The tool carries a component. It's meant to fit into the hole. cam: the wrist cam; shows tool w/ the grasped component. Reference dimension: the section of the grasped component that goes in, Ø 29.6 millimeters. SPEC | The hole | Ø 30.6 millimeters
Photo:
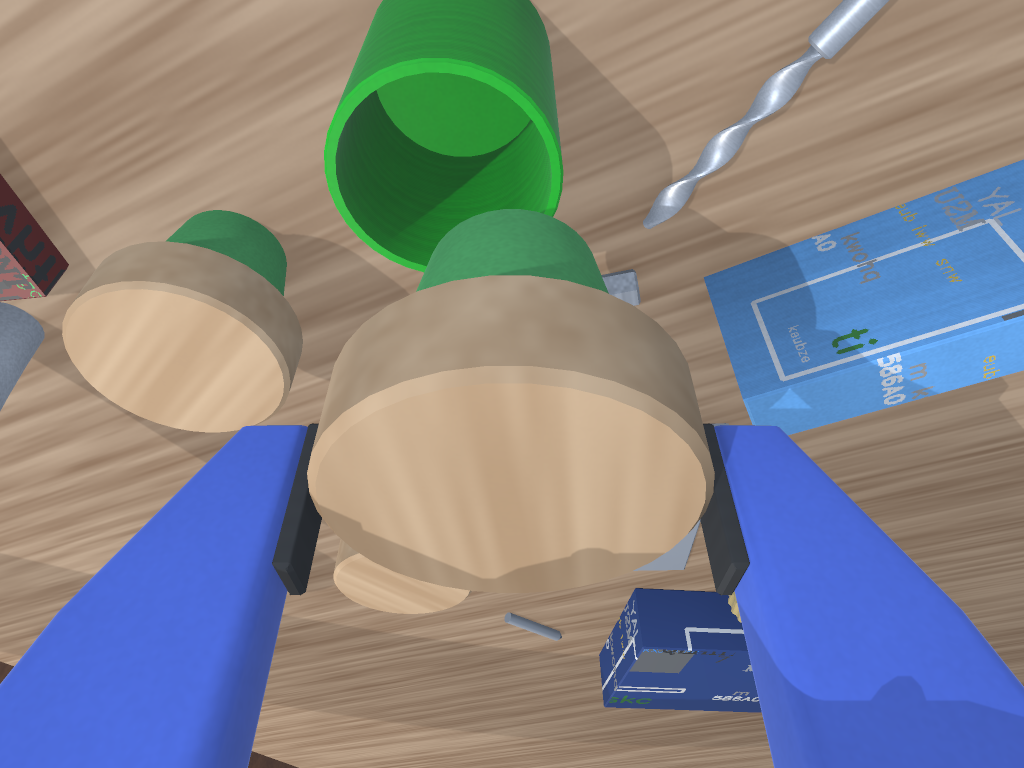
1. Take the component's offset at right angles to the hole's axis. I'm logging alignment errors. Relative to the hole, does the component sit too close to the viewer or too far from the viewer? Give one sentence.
It sits too far from the viewer.

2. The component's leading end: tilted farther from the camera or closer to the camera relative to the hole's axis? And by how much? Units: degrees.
closer, 1°

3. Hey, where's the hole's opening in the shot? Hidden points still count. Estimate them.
(444, 182)

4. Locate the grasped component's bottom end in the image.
(512, 281)

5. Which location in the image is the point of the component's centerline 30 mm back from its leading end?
(511, 455)

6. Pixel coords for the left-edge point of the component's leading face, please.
(428, 275)

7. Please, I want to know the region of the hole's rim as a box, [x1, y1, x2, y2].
[336, 72, 551, 268]

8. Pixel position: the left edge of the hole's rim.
(336, 173)

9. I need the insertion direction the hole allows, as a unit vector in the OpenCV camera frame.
[0.00, -0.73, 0.68]

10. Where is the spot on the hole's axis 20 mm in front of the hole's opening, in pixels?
(433, 268)

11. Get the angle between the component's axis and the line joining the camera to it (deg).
39°

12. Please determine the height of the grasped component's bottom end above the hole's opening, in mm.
11.1 mm

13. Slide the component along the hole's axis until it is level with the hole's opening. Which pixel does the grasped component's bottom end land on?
(512, 236)

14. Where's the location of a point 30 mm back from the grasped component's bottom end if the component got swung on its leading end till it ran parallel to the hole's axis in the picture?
(513, 453)
